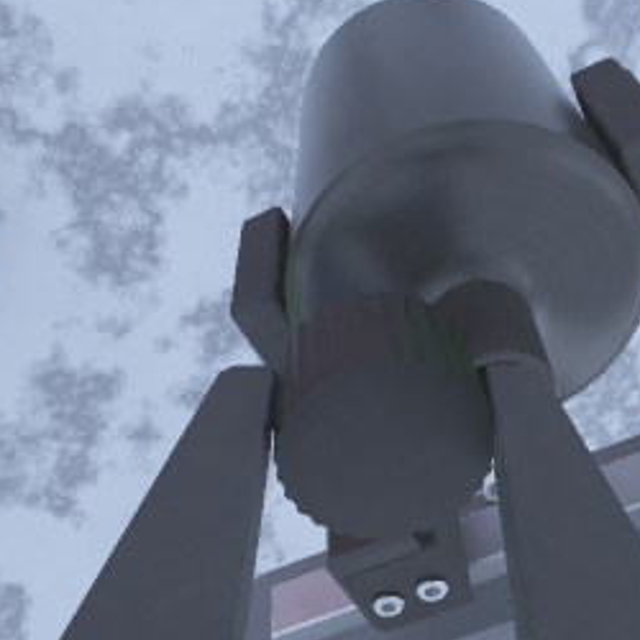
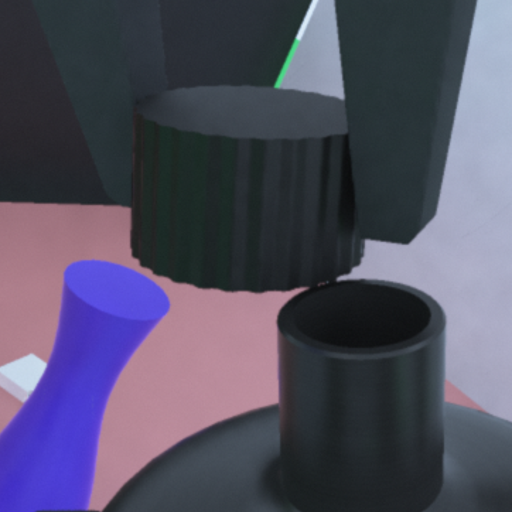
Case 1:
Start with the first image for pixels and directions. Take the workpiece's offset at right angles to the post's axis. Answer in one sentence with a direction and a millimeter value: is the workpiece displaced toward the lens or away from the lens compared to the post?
It is displaced 7 mm toward the lens.

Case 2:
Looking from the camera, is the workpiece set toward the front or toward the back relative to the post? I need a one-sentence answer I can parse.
It is set toward the front.

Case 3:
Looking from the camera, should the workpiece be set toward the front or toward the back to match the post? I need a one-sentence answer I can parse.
It should be set toward the back.

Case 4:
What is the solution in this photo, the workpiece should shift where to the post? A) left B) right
B

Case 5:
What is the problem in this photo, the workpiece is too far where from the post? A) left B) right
A

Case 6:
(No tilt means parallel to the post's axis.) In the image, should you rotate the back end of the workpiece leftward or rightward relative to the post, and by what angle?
Leftward, 3.3°

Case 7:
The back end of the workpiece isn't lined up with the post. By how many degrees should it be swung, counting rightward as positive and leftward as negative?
-3.3°

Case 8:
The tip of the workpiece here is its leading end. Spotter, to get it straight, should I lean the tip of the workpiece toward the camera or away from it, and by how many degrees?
Toward the camera, 3.7°
